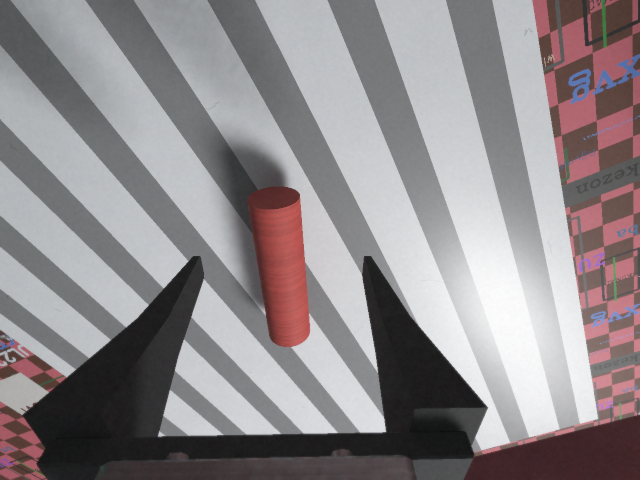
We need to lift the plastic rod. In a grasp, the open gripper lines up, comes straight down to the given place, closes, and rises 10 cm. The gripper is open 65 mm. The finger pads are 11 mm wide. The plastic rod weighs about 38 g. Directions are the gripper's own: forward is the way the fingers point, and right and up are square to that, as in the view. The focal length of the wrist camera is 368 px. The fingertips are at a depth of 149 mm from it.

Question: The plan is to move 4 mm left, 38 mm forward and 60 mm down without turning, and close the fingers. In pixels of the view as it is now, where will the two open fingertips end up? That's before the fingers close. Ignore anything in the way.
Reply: (227, 310) and (340, 309)

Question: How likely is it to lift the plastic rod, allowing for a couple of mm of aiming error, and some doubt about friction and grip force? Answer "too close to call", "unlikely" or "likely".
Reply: likely

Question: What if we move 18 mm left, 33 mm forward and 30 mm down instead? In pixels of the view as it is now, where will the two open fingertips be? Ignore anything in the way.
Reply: (191, 274) and (316, 273)

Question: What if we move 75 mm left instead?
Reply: (11, 266) and (177, 265)

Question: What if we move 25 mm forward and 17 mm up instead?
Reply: (210, 200) and (358, 200)

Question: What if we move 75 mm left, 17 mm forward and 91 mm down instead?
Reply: (102, 378) and (217, 376)

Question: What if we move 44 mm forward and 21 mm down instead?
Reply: (228, 248) and (349, 248)

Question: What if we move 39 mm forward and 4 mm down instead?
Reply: (222, 226) and (352, 226)
